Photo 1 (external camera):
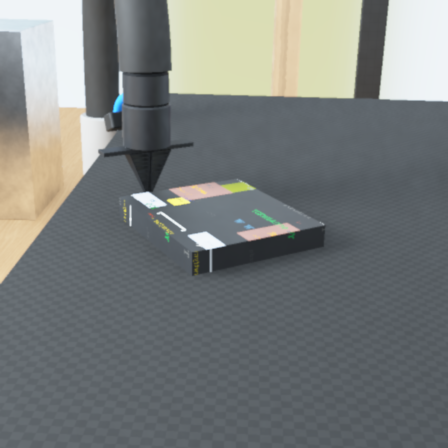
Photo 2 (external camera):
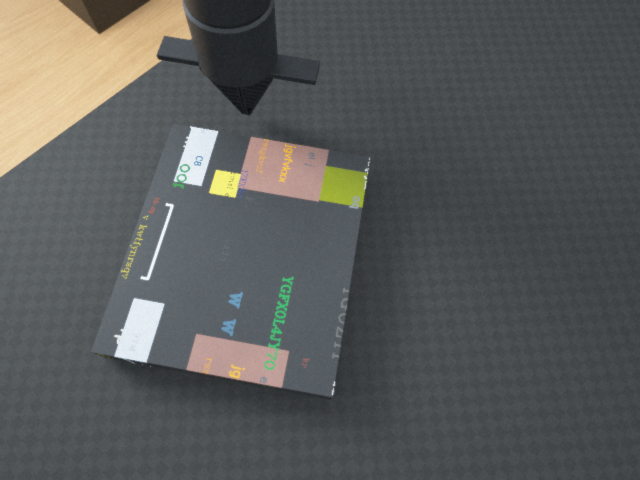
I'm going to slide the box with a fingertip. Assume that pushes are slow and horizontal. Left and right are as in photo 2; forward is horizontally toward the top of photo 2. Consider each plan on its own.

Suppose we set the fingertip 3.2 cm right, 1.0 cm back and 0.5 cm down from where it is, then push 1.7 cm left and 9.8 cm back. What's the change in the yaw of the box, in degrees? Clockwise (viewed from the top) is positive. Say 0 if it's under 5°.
0

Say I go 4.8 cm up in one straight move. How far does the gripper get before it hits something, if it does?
All the way

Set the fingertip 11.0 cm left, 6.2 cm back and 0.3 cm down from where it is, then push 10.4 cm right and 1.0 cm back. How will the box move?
It slides, and turns clockwise by about 20° (seen from above).

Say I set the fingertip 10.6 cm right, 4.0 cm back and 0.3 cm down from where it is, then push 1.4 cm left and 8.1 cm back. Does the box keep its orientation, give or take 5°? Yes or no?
No

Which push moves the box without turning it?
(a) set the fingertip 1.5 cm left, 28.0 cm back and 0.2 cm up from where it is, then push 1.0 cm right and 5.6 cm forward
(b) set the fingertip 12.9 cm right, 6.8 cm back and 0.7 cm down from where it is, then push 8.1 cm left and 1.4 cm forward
(a)

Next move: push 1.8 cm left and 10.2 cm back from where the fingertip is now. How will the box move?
It slides, and turns counterclockwise by about 10° (seen from above).

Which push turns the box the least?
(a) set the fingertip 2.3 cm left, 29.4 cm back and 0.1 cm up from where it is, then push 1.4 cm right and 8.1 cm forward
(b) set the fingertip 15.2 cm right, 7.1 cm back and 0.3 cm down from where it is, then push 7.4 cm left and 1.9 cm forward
(a)

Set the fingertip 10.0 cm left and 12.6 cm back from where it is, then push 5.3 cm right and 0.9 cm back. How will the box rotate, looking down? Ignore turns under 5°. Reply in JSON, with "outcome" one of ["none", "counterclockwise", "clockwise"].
{"outcome": "none"}

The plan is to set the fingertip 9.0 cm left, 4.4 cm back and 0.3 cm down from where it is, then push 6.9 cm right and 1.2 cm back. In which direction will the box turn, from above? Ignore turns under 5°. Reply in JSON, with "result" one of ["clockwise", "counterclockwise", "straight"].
{"result": "clockwise"}

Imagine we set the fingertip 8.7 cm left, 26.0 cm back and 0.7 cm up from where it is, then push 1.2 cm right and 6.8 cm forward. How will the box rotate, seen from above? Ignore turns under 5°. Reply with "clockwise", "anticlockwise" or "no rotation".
clockwise

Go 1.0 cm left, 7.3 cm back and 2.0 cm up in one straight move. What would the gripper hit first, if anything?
The box

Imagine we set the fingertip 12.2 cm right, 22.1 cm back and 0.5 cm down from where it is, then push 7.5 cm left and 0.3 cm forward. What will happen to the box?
It slides, and turns clockwise by about 15° (seen from above).
